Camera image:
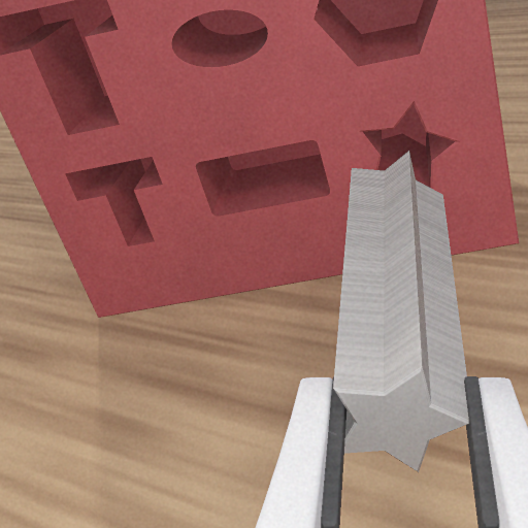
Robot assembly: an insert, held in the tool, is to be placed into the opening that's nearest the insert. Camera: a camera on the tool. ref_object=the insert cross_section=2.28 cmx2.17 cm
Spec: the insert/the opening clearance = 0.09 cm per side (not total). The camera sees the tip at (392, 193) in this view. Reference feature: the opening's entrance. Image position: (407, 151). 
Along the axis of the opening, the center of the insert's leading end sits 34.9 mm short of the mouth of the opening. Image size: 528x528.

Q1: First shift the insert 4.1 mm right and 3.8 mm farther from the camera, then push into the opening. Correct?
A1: No. Tilt the insert's back end 2 degrees closer to the camera, pivoting on its tip. Roll it 12 degrees counterclockwise, as seen from its back end. Then make that move, and guide it straight in.
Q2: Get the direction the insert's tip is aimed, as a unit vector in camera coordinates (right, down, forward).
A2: [0.00, -0.54, 0.84]
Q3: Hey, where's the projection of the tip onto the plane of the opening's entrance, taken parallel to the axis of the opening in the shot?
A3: (392, 139)
